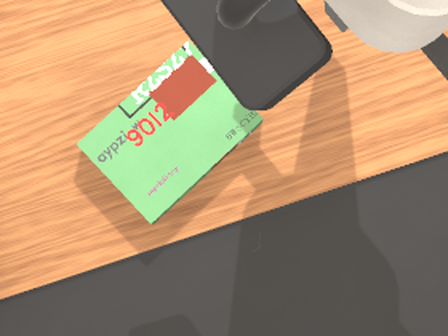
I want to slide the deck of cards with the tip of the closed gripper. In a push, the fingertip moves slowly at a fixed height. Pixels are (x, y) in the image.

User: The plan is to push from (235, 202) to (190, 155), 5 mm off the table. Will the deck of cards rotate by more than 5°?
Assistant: No
